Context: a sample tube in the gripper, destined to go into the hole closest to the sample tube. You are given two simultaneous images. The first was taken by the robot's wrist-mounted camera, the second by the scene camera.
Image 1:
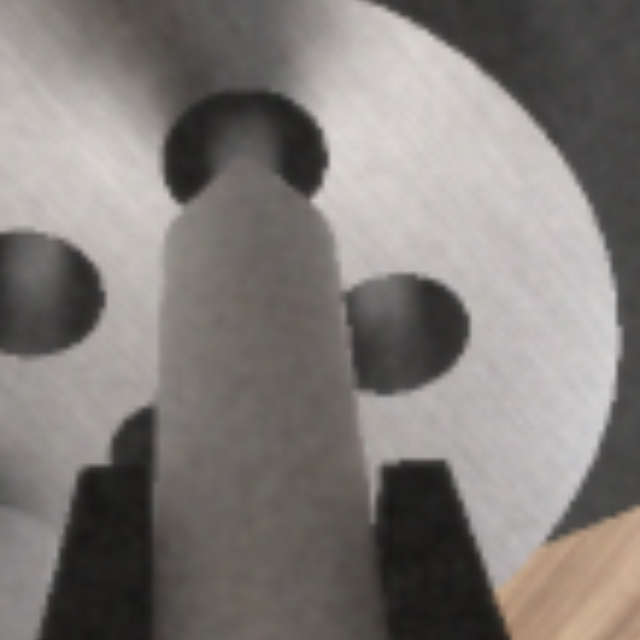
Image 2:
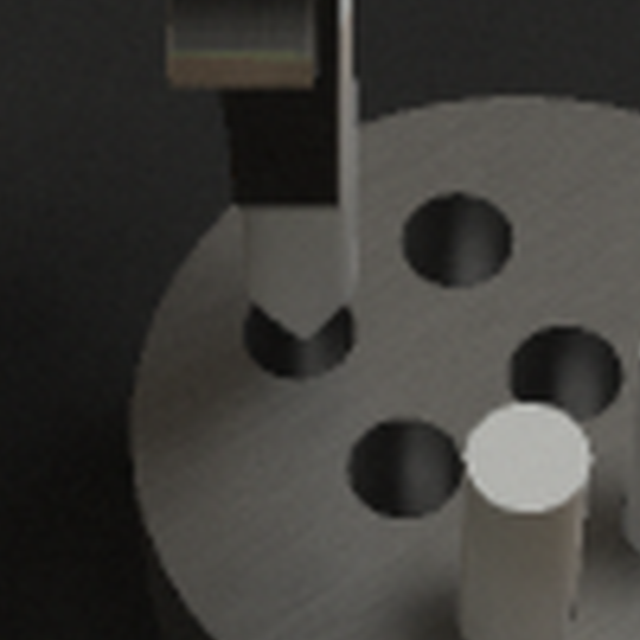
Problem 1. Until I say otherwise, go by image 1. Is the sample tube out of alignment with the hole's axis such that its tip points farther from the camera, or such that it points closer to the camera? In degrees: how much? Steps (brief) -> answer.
If it were straight, the sample tube would be seen about 32° from end-on
It's seen about 32° from end-on
Its back end leans 32 - 32 = 0°
Final answer: 0°
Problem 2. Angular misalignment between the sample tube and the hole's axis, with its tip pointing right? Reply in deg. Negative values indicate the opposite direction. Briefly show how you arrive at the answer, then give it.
Tip at x=245, y=174
50 mm back along its center line: x=261, y=484
If it were straight, that would be at x=278, y=484
The difference has a component of 16.9 px left
At about 12.14 px/mm, that's 16.9 / 12.14 = 1.4 mm
Its back end leans asin(1.4 / 50) = 2° that way, so its tip points right
Final answer: 2
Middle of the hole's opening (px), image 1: x=244, y=161
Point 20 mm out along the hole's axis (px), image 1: x=255, y=264
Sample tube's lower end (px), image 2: x=303, y=326
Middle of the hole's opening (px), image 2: x=299, y=330
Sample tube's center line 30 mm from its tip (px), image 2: x=298, y=223
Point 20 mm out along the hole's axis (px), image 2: x=296, y=261
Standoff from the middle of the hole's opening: 1.5 mm
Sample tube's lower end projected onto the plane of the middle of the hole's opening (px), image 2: x=304, y=331
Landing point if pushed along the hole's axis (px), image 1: x=244, y=167
